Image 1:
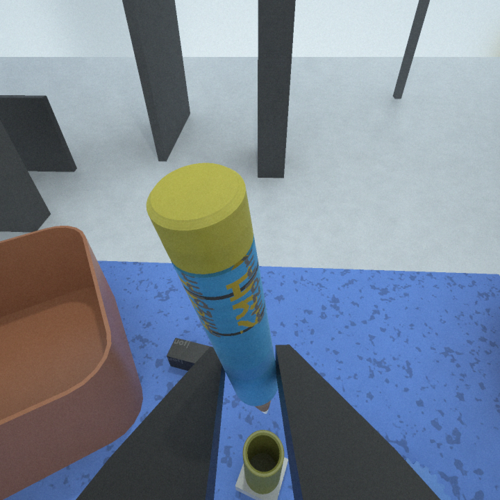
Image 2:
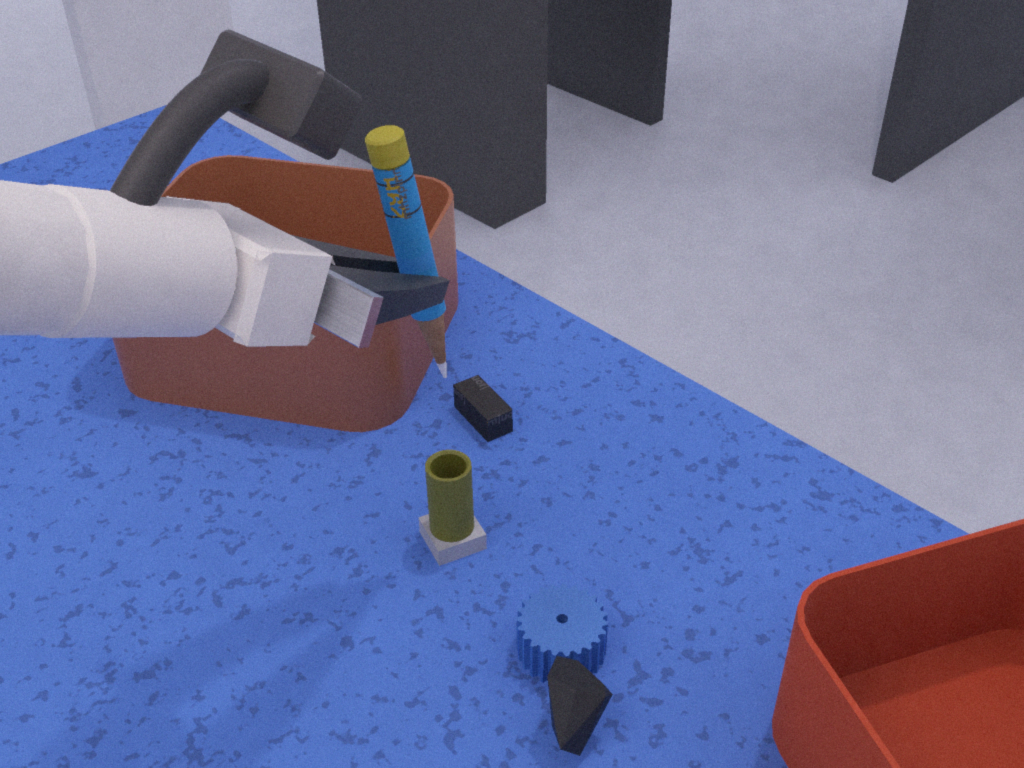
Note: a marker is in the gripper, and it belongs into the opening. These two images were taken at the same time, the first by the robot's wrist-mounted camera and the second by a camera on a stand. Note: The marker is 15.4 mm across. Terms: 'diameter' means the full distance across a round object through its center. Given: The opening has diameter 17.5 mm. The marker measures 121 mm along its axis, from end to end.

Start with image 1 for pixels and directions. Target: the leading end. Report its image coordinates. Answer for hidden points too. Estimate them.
x=265, y=412
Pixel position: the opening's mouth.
x=263, y=452
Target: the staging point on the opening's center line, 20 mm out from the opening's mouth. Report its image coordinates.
x=264, y=440
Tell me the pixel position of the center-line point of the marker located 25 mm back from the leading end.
x=259, y=393
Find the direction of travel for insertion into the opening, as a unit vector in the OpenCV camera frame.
[0.01, 0.73, 0.69]
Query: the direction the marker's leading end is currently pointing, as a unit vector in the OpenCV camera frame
[0.13, 0.65, 0.75]
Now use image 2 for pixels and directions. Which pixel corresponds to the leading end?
x=445, y=377
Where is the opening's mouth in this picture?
x=448, y=464
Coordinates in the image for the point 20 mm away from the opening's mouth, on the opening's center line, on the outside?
x=446, y=433
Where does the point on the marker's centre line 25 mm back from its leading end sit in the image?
x=433, y=332
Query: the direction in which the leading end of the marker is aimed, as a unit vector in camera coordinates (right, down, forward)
[0.16, 0.77, 0.62]
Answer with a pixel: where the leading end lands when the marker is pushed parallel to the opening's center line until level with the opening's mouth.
x=450, y=463
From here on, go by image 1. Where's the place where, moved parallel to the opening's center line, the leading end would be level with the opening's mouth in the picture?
x=263, y=449
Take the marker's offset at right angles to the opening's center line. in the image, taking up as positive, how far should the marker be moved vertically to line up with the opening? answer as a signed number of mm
-1 mm
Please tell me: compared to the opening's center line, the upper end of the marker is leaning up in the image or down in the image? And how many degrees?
down, 6°
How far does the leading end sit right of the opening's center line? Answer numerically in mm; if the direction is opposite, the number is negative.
0
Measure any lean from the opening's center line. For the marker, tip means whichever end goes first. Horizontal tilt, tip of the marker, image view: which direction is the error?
Right
